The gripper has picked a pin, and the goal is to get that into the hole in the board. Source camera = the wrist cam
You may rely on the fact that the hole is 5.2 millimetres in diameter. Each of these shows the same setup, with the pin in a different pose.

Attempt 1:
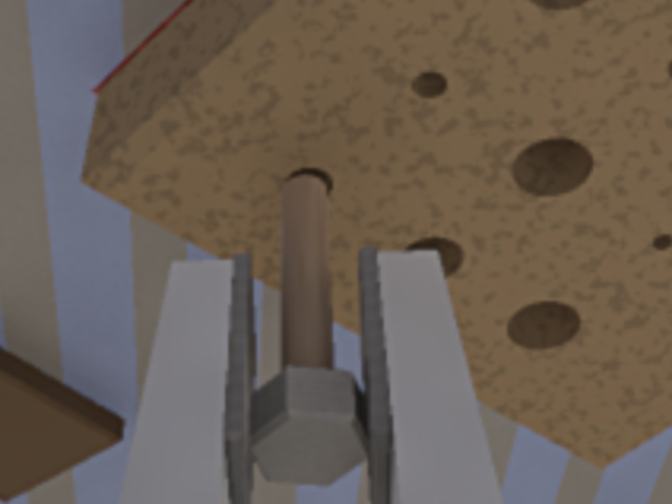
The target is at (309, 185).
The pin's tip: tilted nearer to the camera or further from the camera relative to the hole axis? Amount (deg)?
0 degrees
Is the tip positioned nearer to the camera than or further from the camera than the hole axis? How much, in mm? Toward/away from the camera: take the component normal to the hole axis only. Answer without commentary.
1.2 mm nearer

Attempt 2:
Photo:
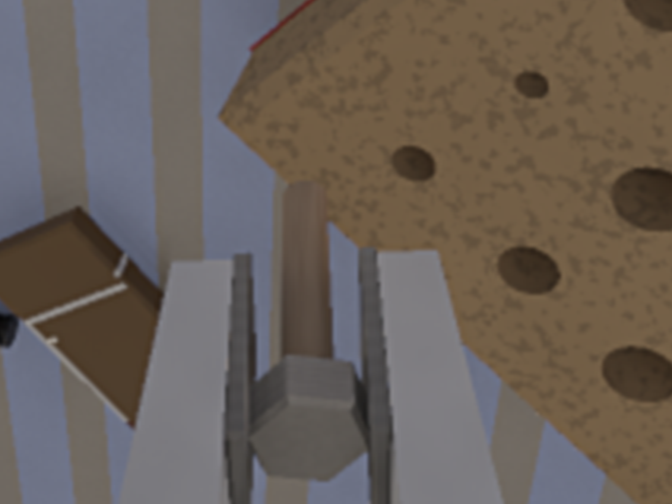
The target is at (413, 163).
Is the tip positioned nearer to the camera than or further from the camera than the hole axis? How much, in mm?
0.9 mm nearer

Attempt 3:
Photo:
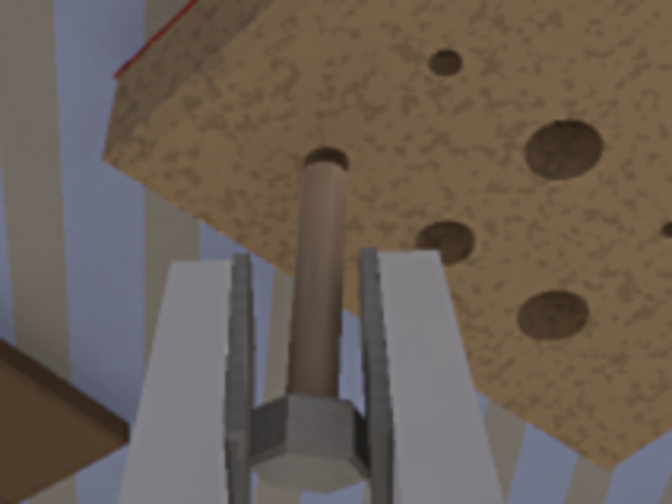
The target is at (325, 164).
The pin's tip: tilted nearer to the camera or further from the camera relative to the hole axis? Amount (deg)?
16 degrees nearer
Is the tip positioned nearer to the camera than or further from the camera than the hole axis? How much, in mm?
4.1 mm nearer

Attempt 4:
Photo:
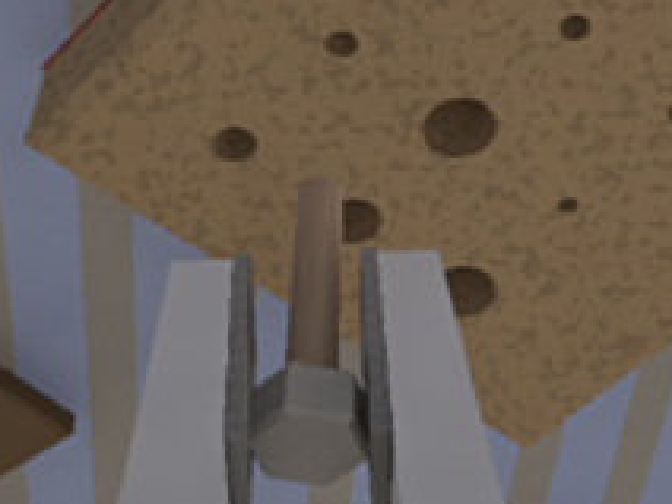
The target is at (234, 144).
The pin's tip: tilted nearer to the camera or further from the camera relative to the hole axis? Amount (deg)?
4 degrees nearer
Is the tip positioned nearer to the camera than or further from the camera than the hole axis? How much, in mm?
4.4 mm nearer

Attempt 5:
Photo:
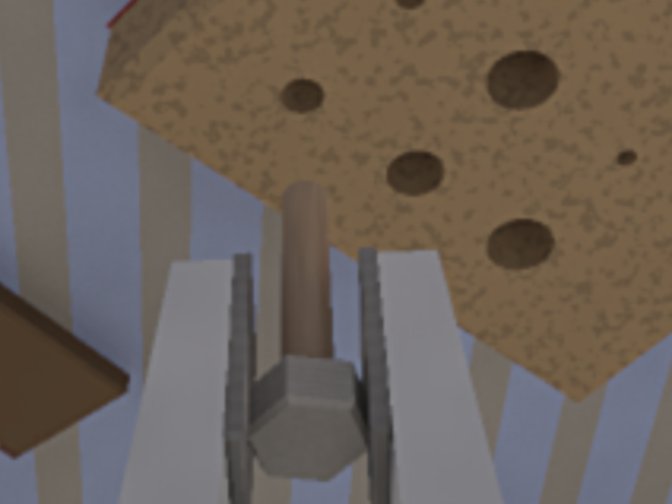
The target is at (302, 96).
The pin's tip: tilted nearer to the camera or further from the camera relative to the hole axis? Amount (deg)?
0 degrees
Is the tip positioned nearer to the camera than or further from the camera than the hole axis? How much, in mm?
0.0 mm

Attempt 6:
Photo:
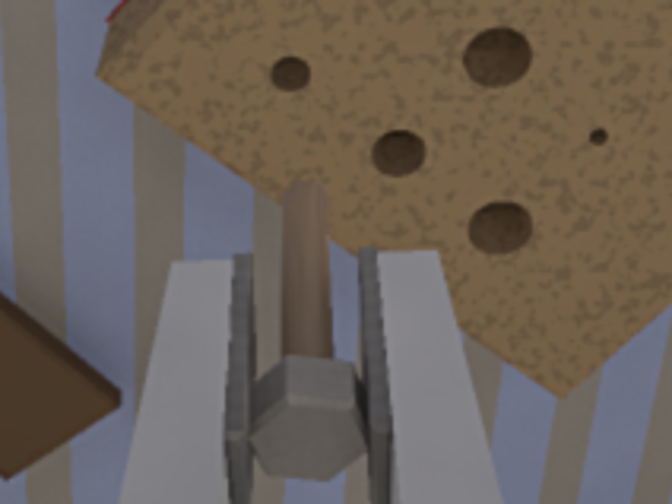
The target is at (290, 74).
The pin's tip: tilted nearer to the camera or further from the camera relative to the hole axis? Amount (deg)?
6 degrees nearer
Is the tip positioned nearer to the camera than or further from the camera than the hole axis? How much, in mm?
0.7 mm nearer

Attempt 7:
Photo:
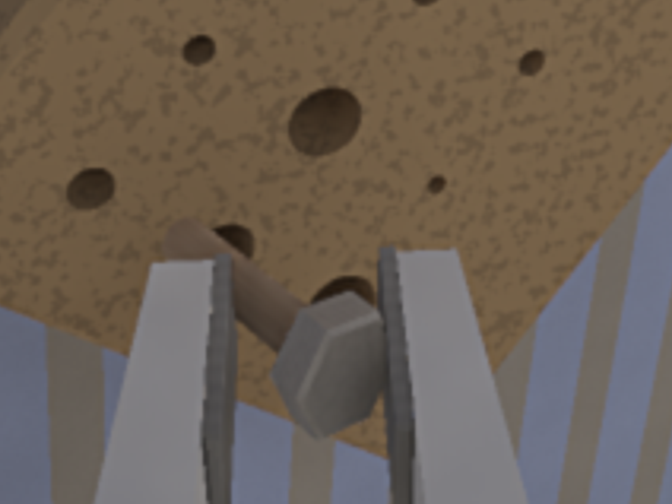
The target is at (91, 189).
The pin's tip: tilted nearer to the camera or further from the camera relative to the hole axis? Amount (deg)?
4 degrees further
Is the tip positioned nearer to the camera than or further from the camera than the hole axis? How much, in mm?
5.2 mm further

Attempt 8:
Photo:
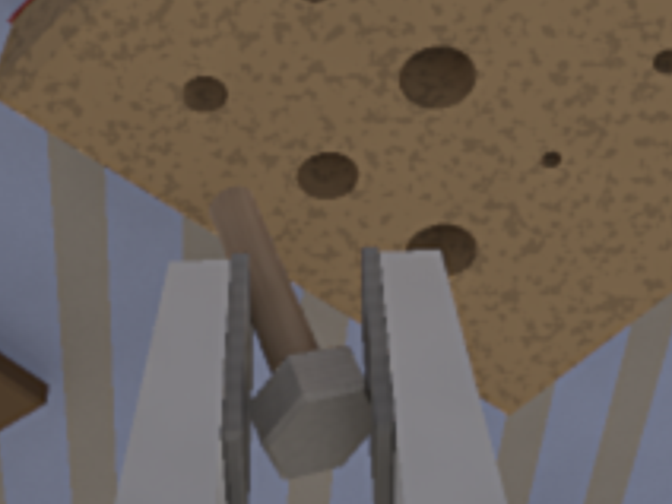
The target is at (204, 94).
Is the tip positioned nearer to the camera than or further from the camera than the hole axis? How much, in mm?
4.6 mm further
